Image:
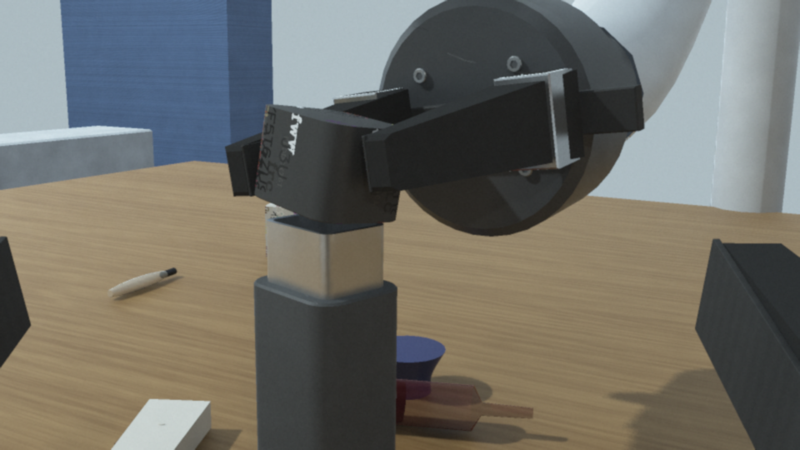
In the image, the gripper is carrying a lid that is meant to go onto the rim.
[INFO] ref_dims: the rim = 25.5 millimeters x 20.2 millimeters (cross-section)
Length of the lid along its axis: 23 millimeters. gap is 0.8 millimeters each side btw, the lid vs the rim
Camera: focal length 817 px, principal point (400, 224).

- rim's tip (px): (324, 221)
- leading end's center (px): (324, 207)
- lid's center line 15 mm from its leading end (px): (333, 148)
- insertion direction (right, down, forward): [-0.01, 0.98, 0.20]
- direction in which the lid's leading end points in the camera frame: [-0.16, 0.97, 0.20]
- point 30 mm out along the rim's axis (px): (324, 100)
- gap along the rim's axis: 3.7 mm
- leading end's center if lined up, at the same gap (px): (324, 207)
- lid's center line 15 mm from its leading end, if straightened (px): (324, 147)
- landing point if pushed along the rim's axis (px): (324, 221)
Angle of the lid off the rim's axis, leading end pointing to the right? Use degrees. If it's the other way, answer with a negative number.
-9
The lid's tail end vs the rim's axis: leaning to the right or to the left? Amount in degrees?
9° right
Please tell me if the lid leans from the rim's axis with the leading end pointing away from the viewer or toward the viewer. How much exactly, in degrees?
1° away
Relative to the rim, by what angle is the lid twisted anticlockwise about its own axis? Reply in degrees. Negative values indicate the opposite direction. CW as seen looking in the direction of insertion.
0
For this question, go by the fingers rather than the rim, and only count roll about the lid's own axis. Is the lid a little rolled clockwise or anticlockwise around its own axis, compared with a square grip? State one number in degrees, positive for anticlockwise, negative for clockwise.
-12
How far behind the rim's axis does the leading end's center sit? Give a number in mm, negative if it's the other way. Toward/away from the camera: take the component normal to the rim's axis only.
-0.1
